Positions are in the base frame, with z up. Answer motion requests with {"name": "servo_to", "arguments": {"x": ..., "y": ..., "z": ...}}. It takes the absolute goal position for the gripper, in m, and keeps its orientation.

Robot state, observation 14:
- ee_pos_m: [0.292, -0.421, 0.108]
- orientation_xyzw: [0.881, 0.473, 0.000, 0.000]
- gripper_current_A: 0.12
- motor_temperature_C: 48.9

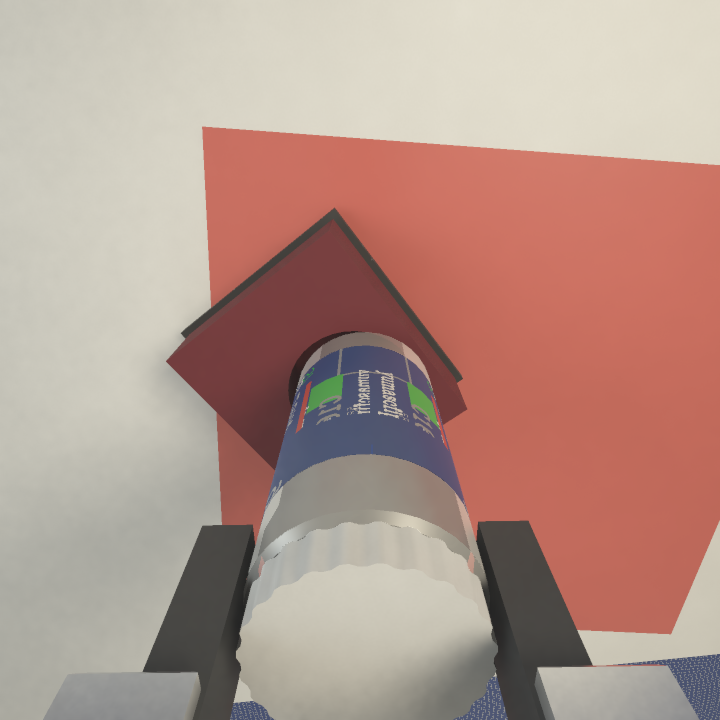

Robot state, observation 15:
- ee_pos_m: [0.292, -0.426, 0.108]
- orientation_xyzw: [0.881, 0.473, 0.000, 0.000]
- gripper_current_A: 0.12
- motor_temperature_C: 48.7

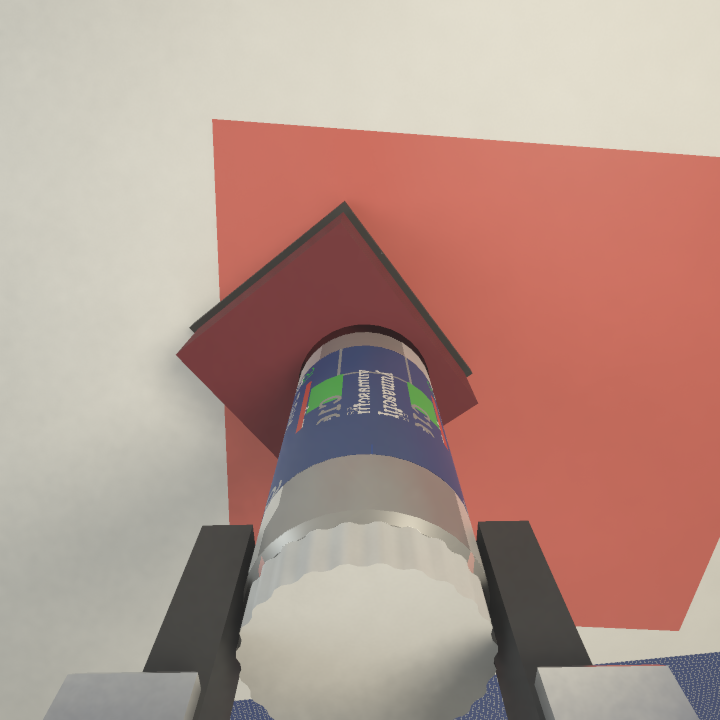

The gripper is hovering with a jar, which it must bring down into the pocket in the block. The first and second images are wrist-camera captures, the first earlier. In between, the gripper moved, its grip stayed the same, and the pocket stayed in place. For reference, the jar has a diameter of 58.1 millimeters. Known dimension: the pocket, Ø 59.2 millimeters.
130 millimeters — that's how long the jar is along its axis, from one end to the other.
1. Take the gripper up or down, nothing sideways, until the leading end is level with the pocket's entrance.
{"name": "servo_to", "arguments": {"x": 0.292, "y": -0.426, "z": 0.102}}
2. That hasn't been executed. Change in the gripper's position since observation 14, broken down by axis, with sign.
[0.000, -0.005, 0.000]
